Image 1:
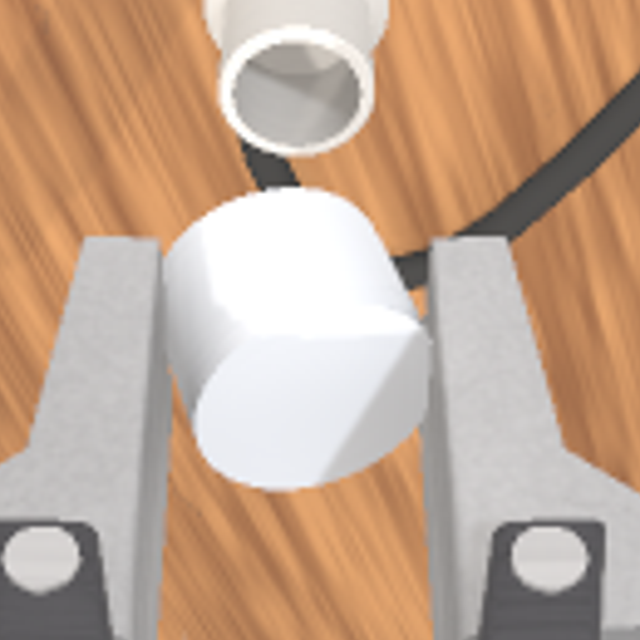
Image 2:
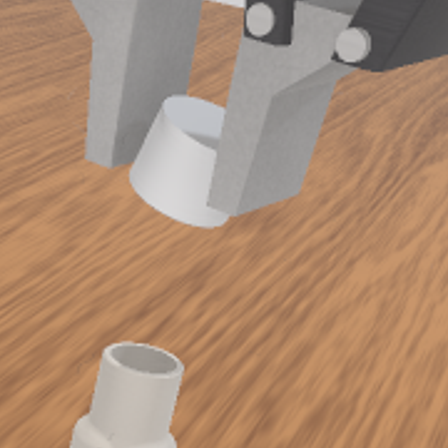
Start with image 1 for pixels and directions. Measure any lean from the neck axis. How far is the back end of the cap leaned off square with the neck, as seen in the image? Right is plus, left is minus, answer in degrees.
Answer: 16.7°
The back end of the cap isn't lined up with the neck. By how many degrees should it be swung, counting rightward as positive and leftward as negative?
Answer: -16.7°
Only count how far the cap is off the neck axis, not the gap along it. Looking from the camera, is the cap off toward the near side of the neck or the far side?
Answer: Near side
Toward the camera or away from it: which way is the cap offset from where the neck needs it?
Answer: Toward
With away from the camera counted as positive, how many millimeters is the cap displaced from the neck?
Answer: -2 mm
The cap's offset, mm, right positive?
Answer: -2 mm
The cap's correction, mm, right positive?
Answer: 2 mm
